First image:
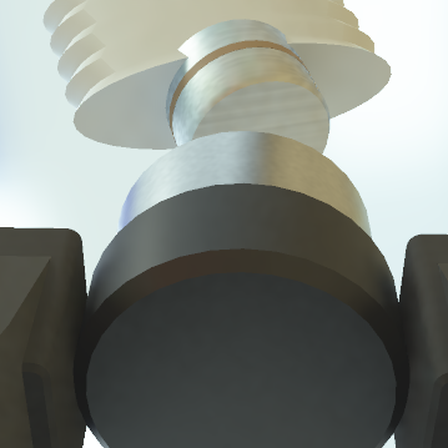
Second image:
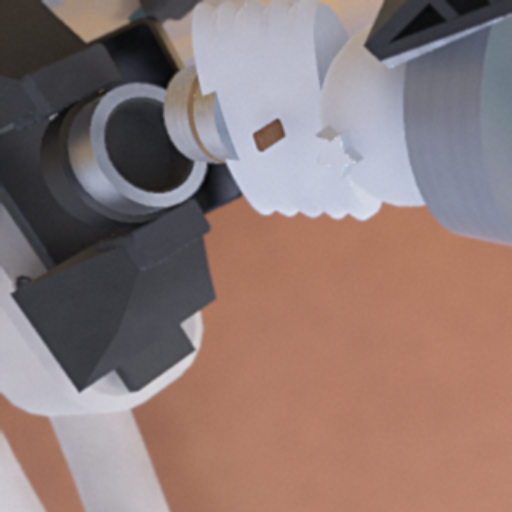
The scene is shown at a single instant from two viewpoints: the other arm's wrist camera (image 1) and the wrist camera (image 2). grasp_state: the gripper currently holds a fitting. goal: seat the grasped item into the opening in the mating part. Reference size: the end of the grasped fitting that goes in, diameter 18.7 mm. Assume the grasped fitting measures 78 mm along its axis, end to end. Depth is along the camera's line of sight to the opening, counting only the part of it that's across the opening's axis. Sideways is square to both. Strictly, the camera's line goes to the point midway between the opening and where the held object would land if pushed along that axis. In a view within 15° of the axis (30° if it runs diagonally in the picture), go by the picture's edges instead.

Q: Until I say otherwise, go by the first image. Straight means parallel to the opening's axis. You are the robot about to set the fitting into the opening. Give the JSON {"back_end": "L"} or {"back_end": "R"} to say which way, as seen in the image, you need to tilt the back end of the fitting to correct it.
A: {"back_end": "R"}

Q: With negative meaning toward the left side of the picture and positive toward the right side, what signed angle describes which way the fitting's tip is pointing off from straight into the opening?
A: +16.9°

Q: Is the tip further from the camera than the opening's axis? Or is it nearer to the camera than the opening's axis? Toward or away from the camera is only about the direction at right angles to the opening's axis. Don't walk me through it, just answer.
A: Further

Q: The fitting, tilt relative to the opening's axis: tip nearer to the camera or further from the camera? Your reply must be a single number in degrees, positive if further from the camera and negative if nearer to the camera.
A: 9.3

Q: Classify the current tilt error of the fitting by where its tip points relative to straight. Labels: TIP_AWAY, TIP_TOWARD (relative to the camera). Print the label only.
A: TIP_AWAY
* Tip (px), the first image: [259, 144]
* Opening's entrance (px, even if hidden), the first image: [243, 245]
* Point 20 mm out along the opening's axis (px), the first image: [244, 152]
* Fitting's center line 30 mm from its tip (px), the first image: [197, 18]
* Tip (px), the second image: [198, 114]
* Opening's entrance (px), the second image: [151, 145]
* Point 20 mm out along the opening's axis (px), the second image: [197, 124]
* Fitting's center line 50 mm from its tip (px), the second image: [408, 113]
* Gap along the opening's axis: 23.0 mm
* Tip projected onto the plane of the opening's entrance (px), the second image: [144, 138]
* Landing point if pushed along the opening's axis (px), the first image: [260, 250]

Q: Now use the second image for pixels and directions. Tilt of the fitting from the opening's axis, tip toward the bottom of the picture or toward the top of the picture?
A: Up

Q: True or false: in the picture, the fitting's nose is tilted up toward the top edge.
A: True
